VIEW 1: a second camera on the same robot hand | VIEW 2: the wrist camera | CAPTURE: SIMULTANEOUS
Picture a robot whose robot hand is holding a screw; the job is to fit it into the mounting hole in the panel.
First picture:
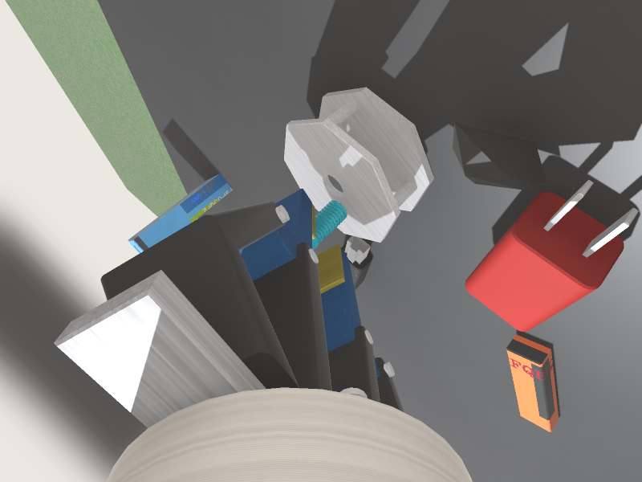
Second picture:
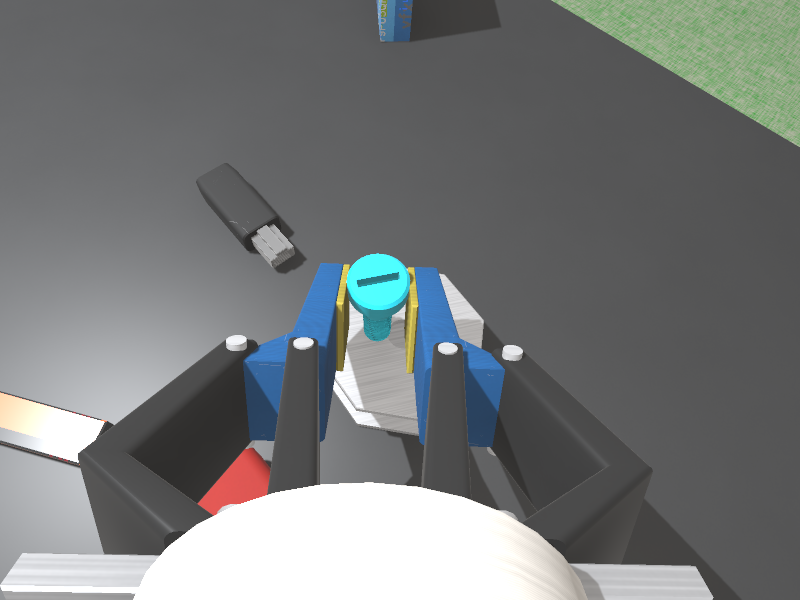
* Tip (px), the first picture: (338, 209)
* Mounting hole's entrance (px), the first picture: (332, 186)
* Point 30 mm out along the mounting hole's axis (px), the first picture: (281, 231)
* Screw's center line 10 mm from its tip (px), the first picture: (323, 223)
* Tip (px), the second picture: (377, 329)
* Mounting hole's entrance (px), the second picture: (403, 333)
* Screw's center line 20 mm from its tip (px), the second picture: (377, 305)
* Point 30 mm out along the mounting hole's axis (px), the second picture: (408, 297)
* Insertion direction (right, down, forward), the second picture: [-0.05, 0.44, 0.89]
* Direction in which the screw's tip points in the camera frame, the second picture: [-0.05, 0.43, 0.90]
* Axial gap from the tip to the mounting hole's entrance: 3.2 mm
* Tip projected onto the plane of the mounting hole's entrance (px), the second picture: (377, 332)
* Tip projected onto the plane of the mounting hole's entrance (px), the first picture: (343, 204)
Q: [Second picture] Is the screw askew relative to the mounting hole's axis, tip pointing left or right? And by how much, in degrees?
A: 0°
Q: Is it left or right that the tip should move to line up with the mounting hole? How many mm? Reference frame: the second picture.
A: 9.5 mm right
